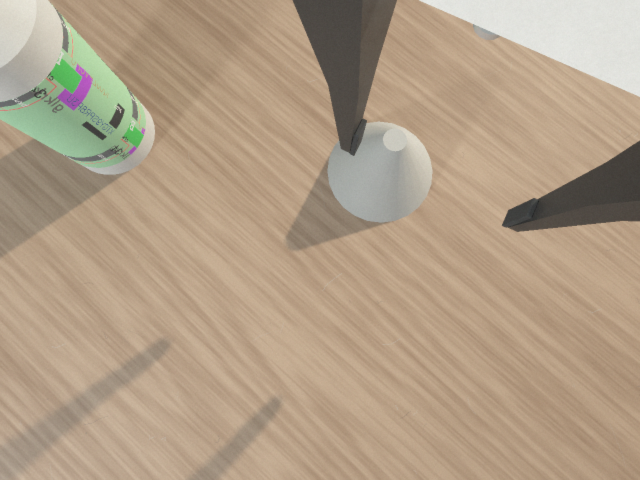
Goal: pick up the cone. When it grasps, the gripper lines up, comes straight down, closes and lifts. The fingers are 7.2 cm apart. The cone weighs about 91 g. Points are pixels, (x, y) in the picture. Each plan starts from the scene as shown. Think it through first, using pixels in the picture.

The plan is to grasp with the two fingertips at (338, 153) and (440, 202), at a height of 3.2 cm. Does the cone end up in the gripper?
Way in: clear.
The fingers overlap it by 1.8 cm from their tips.
They meet a corner or a slope.
That's too steep for friction to hold.
Answer: No.

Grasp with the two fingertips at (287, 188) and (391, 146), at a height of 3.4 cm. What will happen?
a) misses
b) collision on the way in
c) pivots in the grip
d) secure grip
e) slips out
Way in: a finger hits the cone at (401, 130).
Answer: b
